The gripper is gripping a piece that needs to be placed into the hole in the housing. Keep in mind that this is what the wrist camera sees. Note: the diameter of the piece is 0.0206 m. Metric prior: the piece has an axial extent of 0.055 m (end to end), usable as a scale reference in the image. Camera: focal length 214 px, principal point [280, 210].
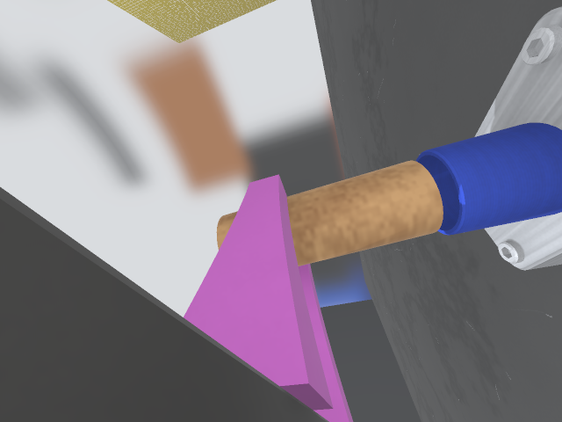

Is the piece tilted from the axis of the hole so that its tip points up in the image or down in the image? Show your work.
Tip at [418, 197]
30 mm back along its center line: [312, 225]
If it were straight, that would be at [311, 222]
The difference has a component of 3.6 px down in the image
At about 3.37 px/mm, that's 3.6 / 3.37 = 1.1 mm
Its rear end leans asin(1.1 / 30) = 2° that way, so its tip points up in the image
Answer: Up

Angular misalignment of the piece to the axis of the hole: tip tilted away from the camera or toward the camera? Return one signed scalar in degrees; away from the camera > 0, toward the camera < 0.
3
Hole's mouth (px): [433, 193]
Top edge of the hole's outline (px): [422, 156]
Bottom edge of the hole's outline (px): [444, 230]
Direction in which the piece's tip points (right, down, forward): [0.95, -0.27, -0.14]
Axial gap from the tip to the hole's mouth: 3.9 mm
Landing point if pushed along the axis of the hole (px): [433, 193]
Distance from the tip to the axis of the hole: 0.1 mm
